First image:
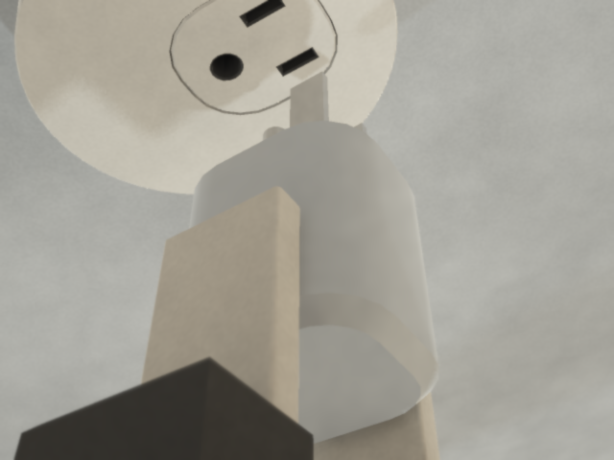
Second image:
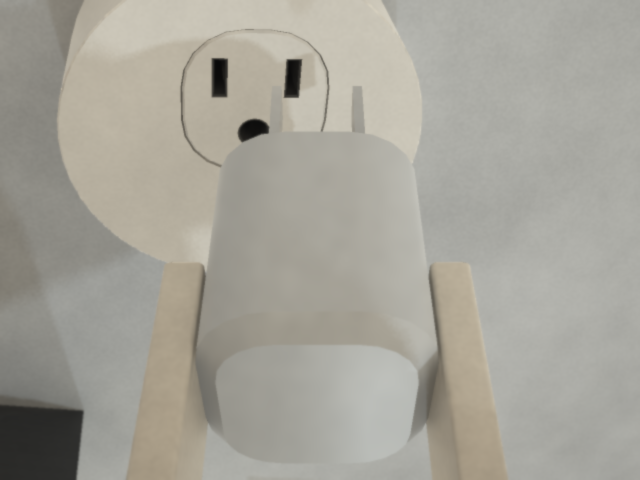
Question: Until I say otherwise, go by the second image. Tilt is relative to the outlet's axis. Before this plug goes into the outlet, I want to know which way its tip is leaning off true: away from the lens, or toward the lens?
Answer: Toward the lens
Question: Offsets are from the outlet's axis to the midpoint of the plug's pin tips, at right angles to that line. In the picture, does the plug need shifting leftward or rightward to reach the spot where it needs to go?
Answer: It needs shifting leftward.
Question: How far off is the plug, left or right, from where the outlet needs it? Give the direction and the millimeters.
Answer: 9.5 mm right
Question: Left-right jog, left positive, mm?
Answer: 9.5 mm
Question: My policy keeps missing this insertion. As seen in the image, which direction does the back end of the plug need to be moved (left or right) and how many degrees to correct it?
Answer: Right, 9 degrees
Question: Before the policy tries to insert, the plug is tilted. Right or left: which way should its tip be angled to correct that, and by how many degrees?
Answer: Left, 9 degrees
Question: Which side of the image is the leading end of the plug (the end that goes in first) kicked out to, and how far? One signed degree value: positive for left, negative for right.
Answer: -9°
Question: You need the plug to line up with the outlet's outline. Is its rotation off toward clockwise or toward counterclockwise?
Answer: It's off toward counterclockwise.
